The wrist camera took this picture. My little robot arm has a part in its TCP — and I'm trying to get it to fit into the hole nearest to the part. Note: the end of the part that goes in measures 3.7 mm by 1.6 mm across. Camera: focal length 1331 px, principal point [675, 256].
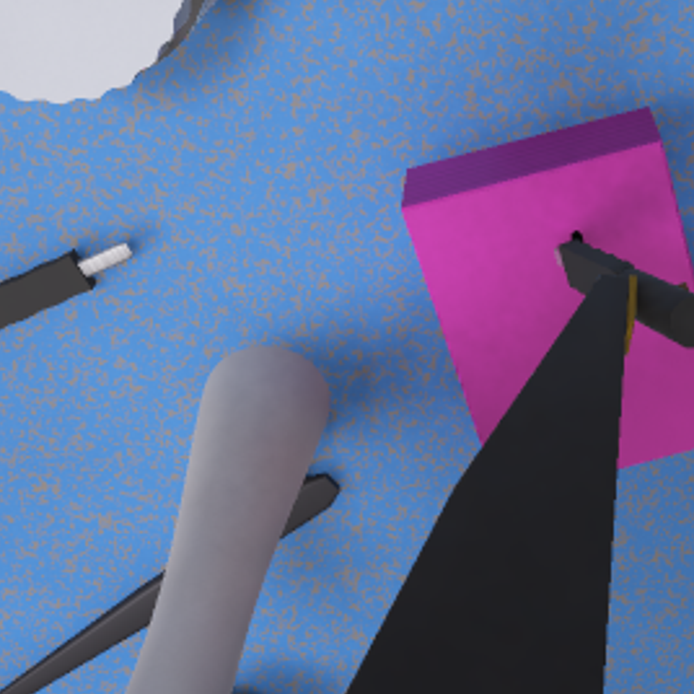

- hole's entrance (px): [577, 241]
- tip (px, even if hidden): [558, 256]
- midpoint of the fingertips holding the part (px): [667, 297]
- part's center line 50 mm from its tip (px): [646, 298]
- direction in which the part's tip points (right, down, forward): [-0.34, -0.13, 0.93]
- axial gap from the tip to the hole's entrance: 6.1 mm
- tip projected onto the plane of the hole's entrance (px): [556, 243]
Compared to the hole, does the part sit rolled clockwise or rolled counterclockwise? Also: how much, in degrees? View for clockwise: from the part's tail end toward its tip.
Unclear from this view: somewhere between 5.0° clockwise and 28.0° counterclockwise. A closer look or another angle would help.
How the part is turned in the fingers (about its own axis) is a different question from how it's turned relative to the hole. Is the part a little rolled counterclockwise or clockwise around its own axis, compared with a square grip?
counterclockwise
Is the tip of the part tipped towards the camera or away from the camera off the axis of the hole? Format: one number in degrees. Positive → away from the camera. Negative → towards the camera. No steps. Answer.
13.8
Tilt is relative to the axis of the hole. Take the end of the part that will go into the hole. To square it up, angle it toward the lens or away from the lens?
Toward the lens
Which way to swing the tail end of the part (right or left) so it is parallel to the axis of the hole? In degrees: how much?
left, 14.1°
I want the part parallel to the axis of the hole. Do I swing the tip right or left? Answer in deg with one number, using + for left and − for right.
-14.1
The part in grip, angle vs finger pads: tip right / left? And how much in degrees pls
left, 16.0°
